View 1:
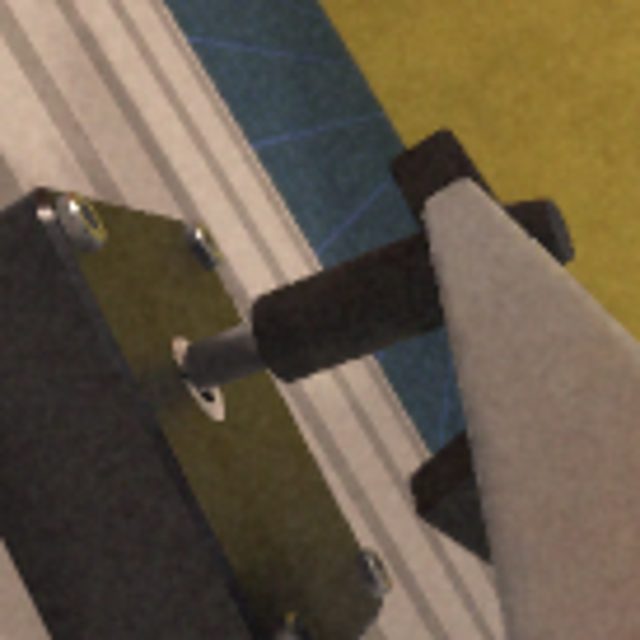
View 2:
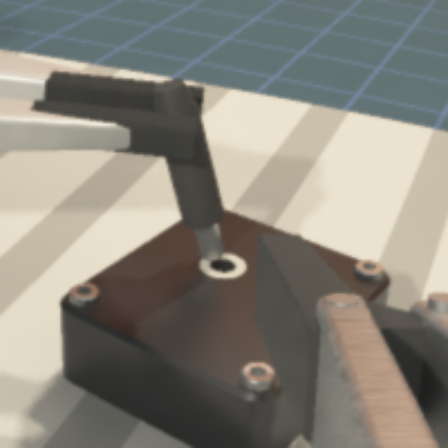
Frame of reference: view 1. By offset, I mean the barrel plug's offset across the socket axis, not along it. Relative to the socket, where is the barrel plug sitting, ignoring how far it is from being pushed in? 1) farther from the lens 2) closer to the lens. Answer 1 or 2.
2
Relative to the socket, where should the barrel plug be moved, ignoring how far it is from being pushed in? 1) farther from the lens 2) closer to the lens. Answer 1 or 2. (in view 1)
1
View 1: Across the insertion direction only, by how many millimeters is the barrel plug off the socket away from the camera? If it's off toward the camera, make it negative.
-3.2 mm
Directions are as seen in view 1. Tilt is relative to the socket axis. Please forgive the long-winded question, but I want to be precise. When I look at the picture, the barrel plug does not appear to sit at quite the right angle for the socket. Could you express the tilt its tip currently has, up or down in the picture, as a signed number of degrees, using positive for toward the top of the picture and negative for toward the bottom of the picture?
+8°
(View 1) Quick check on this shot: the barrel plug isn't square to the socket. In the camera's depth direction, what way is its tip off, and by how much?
Away from the camera, 13°
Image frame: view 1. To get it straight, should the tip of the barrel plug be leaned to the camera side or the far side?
Lean it 13° to the camera side.
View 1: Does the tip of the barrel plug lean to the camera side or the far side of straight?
It leans to the far side, by 13°.
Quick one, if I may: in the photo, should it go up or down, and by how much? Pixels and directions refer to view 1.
Down, 1.3 mm
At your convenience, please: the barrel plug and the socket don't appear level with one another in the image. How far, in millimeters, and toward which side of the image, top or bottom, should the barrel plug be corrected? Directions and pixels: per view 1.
Toward the bottom, 1.3 mm
